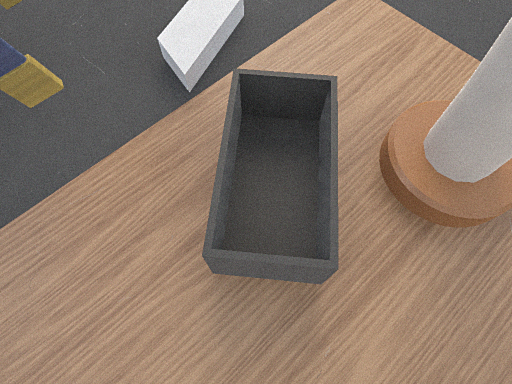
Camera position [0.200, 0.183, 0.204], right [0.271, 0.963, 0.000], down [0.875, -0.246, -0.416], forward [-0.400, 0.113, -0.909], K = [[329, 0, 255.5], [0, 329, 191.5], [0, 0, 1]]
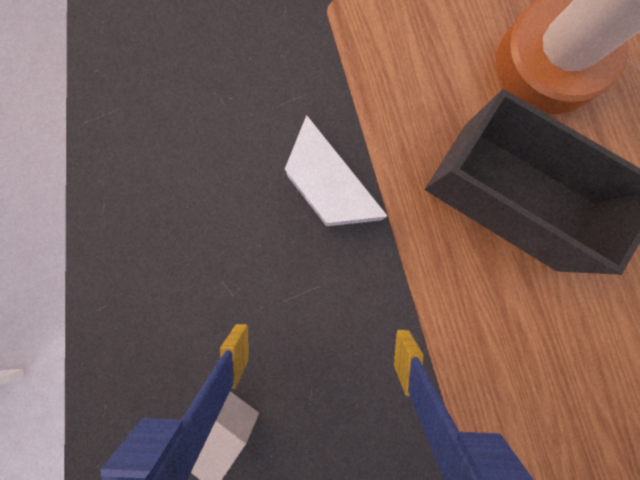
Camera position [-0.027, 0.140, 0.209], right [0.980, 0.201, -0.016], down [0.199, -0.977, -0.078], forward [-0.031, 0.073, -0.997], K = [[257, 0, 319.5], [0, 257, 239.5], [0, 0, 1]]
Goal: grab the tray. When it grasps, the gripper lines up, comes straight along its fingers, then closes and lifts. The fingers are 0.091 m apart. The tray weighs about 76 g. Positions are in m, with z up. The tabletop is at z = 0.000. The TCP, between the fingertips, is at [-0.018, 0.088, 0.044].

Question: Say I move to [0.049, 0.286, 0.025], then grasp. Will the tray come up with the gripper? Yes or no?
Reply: No
